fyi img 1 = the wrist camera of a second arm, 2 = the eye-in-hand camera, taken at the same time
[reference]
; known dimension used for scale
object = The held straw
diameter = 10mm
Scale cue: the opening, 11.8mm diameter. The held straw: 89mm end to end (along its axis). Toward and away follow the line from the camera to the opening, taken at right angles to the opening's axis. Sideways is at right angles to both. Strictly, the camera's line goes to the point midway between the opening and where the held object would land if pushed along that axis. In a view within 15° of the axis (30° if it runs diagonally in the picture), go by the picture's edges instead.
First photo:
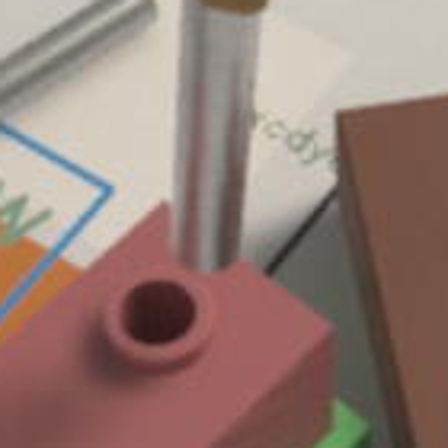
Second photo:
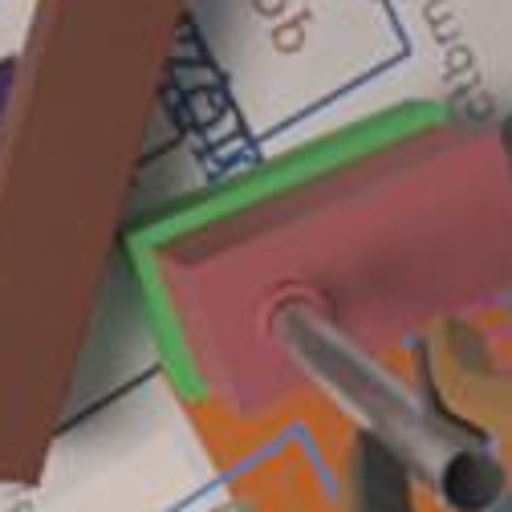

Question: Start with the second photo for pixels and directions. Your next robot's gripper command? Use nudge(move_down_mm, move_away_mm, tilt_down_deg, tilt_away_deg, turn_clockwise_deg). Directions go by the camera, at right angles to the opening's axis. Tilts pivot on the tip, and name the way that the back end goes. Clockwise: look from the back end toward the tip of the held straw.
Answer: nudge(-0.4, 8.3, -4, 6, 0)
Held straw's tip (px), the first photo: (205, 245)
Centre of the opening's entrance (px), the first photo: (157, 312)
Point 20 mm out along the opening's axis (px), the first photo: (145, 237)
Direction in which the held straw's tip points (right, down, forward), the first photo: [-0.08, 0.59, 0.81]
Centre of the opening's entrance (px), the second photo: (295, 322)
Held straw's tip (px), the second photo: (295, 324)
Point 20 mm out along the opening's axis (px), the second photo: (332, 343)
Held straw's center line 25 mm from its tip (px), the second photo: (331, 355)
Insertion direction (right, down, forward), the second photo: [-0.35, -0.08, 0.93]
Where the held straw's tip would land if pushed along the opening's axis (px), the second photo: (264, 306)
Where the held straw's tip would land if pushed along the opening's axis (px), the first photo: (213, 313)
